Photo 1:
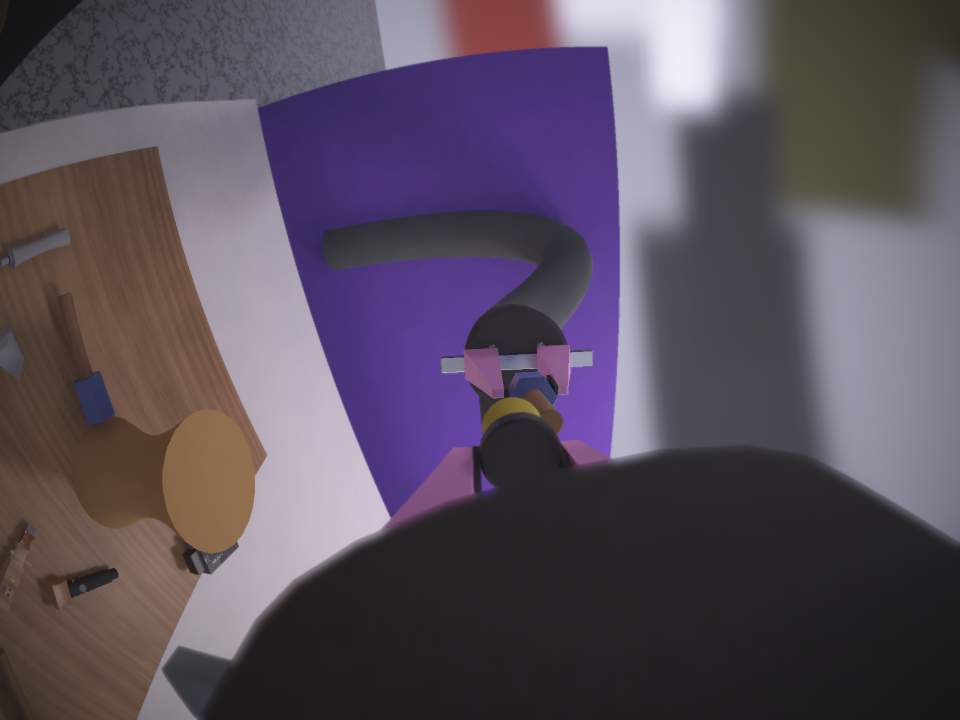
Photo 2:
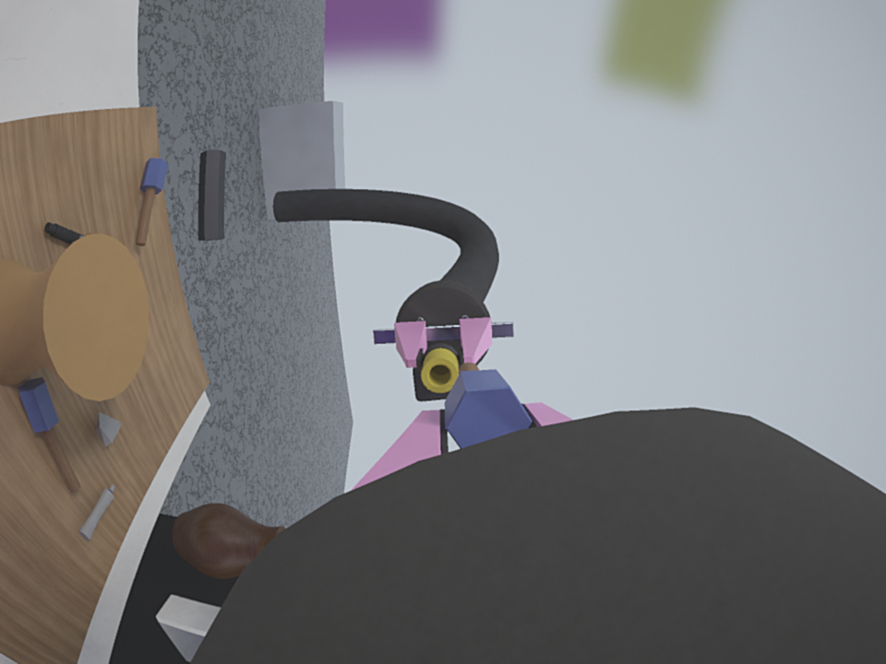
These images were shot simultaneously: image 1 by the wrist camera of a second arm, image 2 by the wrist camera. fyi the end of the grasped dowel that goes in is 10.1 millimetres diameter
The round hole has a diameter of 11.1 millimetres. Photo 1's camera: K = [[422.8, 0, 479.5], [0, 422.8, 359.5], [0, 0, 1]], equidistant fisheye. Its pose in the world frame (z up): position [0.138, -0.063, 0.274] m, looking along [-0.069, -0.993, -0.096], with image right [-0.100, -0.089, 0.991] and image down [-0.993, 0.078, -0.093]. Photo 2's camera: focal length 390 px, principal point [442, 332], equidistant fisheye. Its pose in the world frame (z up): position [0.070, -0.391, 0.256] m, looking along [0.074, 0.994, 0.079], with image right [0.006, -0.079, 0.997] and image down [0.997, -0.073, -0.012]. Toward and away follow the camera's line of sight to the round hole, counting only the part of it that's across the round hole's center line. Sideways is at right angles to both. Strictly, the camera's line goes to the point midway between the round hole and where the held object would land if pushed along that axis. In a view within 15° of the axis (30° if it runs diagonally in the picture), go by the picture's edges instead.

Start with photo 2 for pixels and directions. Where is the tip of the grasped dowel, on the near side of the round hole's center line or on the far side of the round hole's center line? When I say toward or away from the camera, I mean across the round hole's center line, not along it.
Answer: near side

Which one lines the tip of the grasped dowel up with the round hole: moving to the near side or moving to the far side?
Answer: far side

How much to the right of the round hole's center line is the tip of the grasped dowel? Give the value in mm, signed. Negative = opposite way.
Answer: 14

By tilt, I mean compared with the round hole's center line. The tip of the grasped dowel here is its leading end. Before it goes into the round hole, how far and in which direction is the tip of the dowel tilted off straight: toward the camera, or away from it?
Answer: 6° away from the camera

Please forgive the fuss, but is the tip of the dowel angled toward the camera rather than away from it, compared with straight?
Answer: No
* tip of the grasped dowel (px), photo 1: [549, 423]
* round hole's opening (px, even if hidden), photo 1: [511, 425]
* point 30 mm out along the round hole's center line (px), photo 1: [504, 401]
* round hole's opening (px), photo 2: [439, 375]
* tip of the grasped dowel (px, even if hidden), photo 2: [468, 372]
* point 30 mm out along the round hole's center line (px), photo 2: [437, 395]
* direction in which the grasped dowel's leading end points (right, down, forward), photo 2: [0.00, -0.07, 1.00]
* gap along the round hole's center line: 11 mm
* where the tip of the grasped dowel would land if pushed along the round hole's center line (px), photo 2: [467, 366]
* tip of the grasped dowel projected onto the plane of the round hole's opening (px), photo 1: [555, 433]
